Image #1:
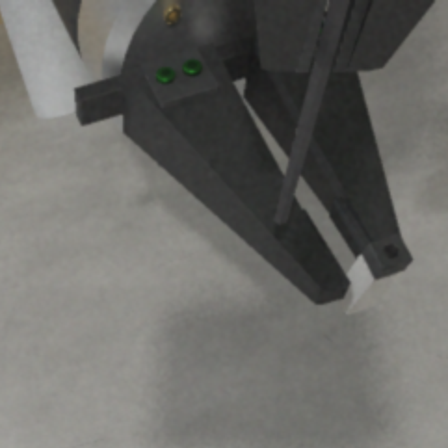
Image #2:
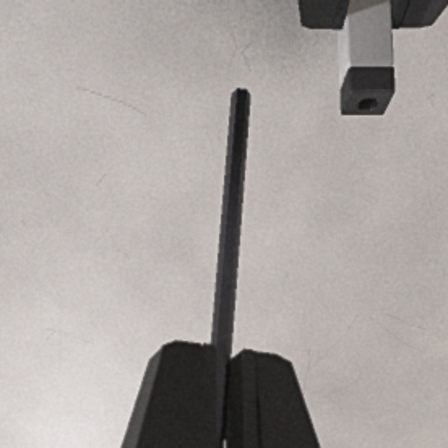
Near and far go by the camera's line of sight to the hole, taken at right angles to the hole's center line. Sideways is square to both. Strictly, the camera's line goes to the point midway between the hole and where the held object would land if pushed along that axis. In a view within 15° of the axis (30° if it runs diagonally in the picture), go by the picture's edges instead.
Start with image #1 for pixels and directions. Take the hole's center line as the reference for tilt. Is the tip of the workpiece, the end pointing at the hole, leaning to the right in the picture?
Yes

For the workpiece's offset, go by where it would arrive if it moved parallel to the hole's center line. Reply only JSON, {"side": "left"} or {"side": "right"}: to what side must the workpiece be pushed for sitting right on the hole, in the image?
{"side": "right"}
